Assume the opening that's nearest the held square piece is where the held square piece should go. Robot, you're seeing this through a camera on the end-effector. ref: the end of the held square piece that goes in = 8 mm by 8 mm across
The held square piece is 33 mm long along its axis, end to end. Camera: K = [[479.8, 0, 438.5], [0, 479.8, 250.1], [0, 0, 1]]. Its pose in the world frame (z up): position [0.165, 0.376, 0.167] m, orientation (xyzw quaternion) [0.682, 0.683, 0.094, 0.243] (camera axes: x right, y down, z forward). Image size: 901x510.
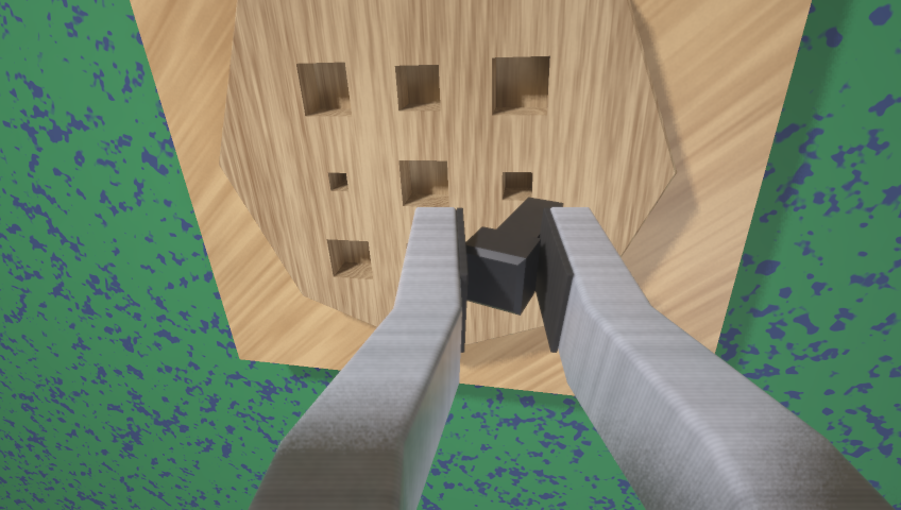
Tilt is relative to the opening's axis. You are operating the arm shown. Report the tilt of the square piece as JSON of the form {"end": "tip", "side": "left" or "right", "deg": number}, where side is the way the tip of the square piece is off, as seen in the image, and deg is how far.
{"end": "tip", "side": "right", "deg": 15}
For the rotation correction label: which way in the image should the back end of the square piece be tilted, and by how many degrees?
Right, 15°
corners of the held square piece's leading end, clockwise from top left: [528, 196], [563, 202], [559, 236], [525, 229]
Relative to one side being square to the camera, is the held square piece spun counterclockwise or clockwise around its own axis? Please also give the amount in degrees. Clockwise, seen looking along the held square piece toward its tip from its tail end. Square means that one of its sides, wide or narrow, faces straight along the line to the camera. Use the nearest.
counterclockwise, 30 degrees
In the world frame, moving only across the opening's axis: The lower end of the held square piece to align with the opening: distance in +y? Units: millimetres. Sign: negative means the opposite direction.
-7.4
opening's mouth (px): [517, 186]
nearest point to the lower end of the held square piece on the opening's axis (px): [510, 224]
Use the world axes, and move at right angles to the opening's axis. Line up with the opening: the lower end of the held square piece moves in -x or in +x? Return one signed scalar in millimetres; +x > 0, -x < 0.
+2.3
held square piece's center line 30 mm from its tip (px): [495, 275]
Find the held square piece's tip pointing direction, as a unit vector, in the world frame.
[0.03, 0.26, -0.96]
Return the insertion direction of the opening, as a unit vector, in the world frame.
[0.00, 0.00, -1.00]
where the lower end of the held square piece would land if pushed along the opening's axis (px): [545, 179]
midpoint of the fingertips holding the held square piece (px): [499, 245]
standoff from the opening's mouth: 25.4 mm
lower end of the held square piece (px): [543, 216]
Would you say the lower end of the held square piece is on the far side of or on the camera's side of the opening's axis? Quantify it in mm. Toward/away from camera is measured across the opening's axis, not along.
camera's side, 2.8 mm
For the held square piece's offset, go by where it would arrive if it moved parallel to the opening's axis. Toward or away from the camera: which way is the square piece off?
Toward the camera
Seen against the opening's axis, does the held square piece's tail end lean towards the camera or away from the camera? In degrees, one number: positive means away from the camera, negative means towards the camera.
-1
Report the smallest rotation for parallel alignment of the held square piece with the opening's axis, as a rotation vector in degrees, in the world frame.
[-15, 2, 0]
